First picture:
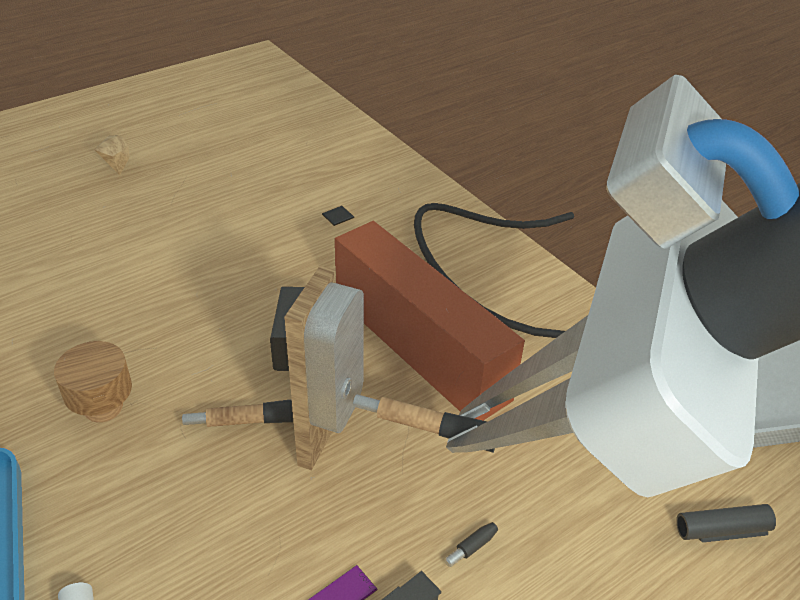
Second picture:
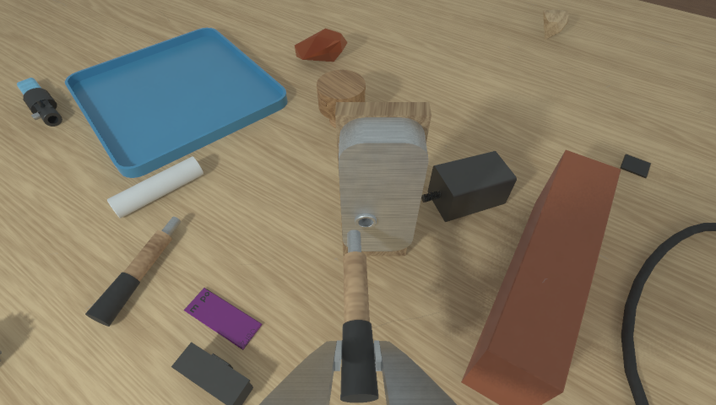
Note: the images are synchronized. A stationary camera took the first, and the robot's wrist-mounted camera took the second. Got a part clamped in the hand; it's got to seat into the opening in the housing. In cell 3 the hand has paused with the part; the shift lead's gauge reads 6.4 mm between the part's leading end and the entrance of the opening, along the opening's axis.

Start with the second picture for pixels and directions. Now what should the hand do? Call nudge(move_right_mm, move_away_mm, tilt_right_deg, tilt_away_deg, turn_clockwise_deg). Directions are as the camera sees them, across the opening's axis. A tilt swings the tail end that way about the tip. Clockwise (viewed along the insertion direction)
nudge(6.1, -0.3, -2, 0, 0)
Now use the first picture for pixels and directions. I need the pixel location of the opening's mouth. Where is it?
(348, 388)
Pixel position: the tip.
(355, 400)
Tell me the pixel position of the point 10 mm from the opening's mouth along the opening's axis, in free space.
(365, 393)
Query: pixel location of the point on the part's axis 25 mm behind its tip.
(399, 412)
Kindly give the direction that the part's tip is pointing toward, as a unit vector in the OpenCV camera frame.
[-0.95, -0.23, 0.21]
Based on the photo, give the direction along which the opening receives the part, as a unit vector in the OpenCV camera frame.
[-0.94, -0.25, 0.23]
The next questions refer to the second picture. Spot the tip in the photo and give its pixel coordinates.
(353, 233)
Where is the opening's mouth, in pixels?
(365, 222)
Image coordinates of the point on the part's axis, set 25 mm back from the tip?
(355, 277)
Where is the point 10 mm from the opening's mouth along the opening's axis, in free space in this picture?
(365, 238)
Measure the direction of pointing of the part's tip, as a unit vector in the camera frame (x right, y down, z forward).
[-0.03, -0.78, 0.62]
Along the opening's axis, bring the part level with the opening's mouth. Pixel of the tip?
(354, 223)
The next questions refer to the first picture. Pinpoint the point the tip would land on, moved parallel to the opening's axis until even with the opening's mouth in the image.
(343, 397)
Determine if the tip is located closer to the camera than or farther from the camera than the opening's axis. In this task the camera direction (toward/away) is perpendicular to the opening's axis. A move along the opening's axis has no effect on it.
closer
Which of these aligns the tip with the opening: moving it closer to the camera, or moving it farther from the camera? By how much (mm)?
3.6 mm farther
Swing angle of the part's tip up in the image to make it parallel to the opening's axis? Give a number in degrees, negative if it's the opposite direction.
2
